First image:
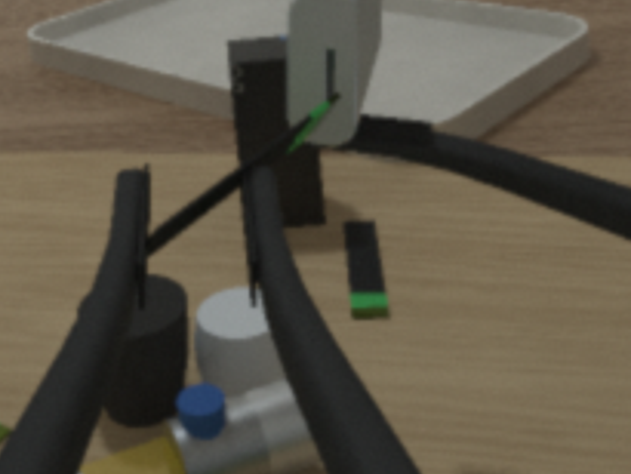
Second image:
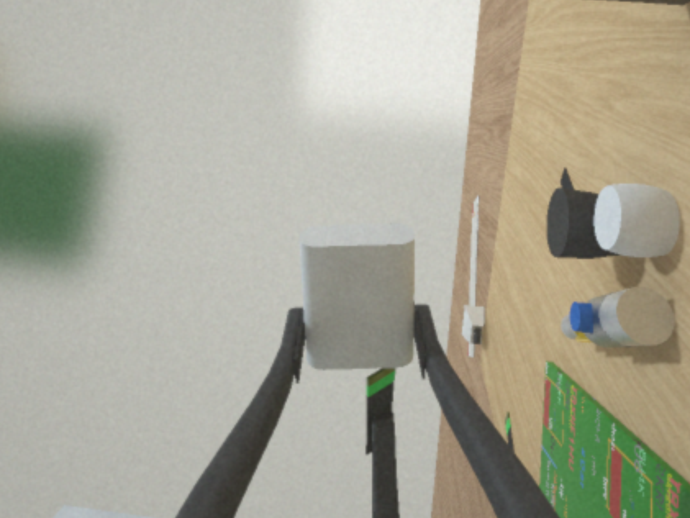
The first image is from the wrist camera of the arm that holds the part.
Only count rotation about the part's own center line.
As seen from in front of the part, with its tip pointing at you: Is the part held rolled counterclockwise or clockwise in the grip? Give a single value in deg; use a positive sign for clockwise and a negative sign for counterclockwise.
-32
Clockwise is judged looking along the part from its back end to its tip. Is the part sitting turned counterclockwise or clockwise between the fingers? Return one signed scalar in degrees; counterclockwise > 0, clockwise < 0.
-32
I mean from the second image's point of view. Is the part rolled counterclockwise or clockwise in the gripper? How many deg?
32° counterclockwise
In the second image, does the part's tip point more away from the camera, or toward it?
Toward
